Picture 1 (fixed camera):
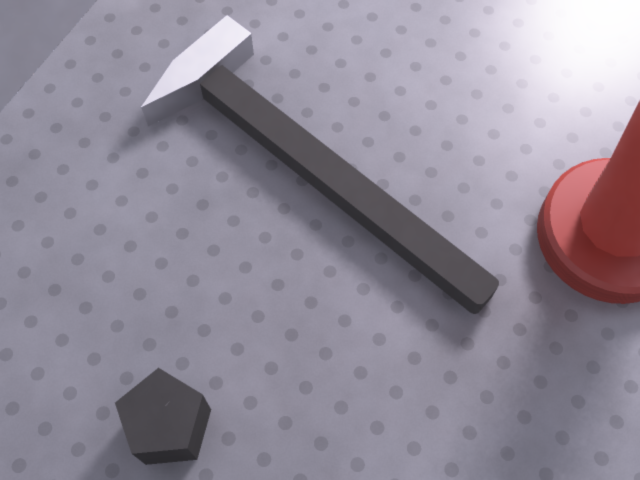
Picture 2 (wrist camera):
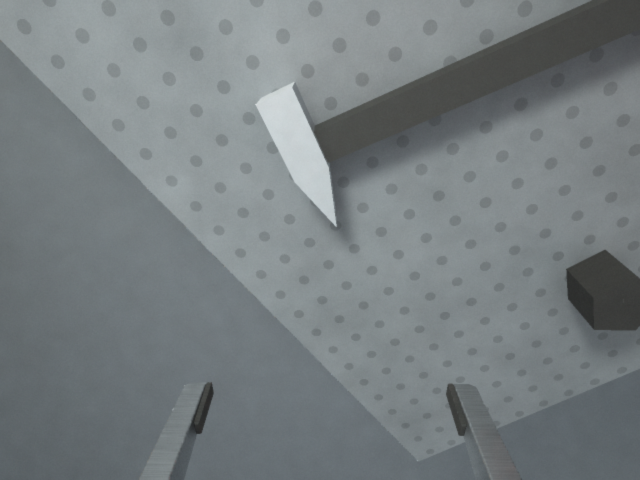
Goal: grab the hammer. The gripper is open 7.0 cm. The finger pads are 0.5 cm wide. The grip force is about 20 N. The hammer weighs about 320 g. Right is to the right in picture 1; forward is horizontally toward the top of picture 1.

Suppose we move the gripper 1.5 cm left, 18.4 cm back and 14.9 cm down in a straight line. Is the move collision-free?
No
